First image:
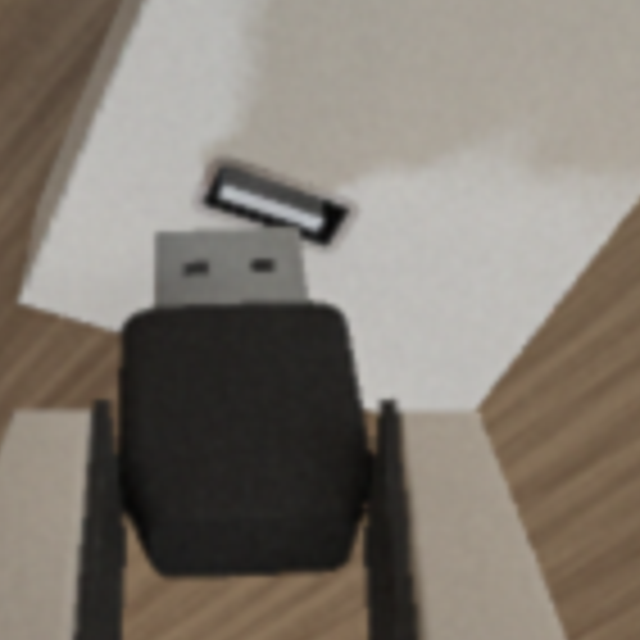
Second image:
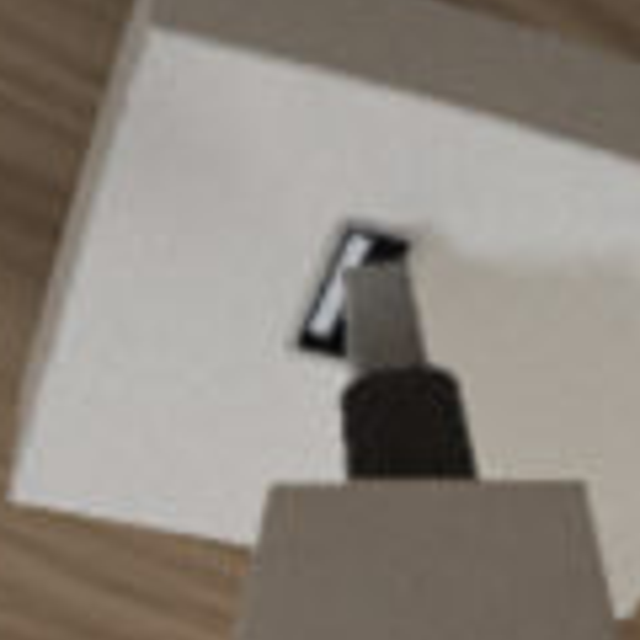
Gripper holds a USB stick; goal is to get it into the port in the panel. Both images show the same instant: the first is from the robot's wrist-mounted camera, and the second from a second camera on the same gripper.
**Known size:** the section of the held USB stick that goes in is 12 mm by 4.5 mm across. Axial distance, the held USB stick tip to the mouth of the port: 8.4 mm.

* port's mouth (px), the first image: (275, 206)
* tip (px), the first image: (226, 249)
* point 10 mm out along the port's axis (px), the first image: (276, 277)
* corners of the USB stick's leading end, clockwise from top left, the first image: (153, 230), (298, 225), (297, 268), (156, 273)
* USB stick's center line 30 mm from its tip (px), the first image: (248, 505)
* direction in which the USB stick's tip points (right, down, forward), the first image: [-0.06, -0.75, 0.66]
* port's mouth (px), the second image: (351, 295)
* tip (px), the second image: (378, 324)
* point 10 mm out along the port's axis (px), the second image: (357, 386)
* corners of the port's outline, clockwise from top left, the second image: (347, 224), (413, 241), (354, 362), (292, 348)
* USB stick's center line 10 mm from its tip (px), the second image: (397, 431)
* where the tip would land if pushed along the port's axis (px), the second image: (371, 250)
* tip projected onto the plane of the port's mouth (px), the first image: (228, 190)
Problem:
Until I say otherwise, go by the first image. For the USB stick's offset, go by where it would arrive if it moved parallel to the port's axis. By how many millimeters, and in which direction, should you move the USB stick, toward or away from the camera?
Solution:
1.7 mm away from the camera
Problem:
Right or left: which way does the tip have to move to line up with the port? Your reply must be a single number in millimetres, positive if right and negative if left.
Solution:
4.2
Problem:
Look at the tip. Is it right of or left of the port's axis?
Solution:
left
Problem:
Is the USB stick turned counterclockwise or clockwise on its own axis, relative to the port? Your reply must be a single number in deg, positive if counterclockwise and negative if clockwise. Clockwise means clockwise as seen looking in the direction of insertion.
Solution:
23
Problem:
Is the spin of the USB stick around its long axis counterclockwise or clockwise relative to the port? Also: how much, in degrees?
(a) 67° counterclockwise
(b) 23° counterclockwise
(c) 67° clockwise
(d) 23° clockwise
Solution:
b
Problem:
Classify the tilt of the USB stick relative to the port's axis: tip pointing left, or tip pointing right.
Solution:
left
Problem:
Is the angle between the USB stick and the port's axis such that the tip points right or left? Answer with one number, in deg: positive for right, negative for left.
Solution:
-4
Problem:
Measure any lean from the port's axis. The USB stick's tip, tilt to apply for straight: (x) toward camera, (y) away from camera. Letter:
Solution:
x
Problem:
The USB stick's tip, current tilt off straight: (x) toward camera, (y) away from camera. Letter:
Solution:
y
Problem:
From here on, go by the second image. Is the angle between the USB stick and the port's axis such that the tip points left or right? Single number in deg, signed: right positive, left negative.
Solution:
-4
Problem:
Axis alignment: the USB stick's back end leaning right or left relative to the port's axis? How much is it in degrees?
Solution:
right, 4°
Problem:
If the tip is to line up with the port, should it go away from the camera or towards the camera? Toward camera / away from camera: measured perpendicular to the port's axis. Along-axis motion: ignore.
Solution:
away
